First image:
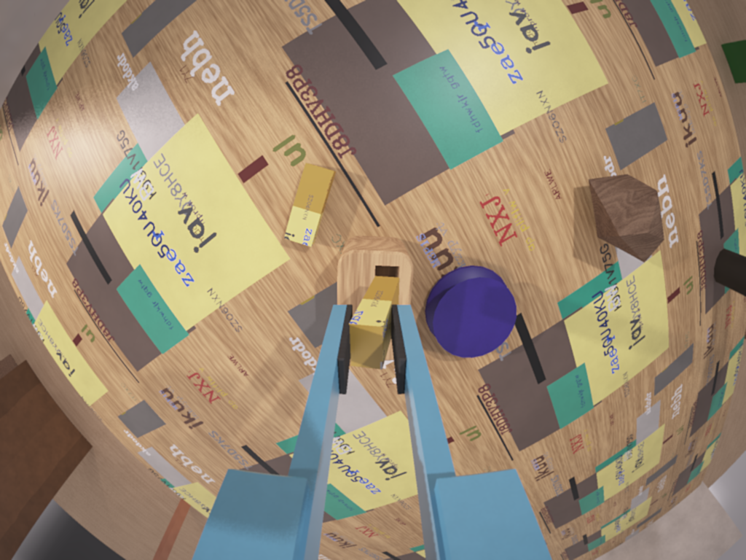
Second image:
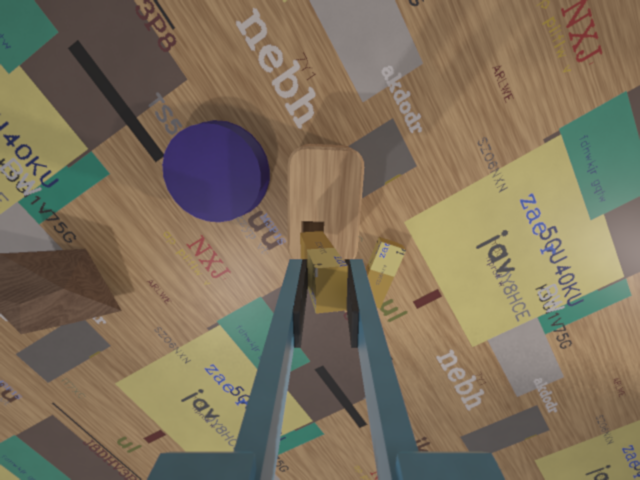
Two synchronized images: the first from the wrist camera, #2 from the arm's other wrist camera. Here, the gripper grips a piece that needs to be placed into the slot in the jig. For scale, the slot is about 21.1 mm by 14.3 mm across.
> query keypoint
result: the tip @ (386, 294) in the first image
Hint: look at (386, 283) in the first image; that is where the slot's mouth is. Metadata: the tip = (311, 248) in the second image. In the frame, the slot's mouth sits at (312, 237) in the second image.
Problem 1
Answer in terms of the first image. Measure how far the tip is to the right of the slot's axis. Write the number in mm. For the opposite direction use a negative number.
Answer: 0
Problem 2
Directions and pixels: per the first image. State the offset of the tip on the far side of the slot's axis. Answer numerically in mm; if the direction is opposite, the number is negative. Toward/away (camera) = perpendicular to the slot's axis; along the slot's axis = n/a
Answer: 0
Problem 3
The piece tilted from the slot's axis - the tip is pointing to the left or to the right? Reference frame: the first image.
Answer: right
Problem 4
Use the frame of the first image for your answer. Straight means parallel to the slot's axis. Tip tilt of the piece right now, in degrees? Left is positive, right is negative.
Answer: -11°
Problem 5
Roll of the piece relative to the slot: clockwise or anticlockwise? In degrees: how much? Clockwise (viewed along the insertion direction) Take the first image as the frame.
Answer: anticlockwise, 2°
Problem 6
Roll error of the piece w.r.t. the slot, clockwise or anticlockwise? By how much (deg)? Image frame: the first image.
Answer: anticlockwise, 2°
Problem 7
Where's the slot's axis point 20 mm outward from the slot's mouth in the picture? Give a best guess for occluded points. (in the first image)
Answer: (388, 295)
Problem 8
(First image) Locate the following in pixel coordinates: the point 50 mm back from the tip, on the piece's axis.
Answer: (367, 343)
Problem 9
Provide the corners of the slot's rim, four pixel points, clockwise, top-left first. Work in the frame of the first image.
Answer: (375, 265), (399, 266), (397, 300), (373, 299)
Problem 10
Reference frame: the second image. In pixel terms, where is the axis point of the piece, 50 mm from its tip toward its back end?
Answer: (329, 286)
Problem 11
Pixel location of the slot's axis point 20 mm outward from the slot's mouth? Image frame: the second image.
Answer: (310, 248)
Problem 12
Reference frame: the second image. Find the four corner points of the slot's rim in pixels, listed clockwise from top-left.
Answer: (301, 220), (324, 221), (323, 253), (300, 252)
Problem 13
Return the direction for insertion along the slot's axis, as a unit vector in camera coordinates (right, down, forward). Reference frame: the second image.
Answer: [0.00, -0.32, 0.95]
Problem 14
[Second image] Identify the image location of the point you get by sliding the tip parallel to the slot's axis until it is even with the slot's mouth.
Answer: (313, 237)
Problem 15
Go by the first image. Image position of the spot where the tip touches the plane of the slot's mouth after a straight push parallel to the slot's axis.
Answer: (385, 282)
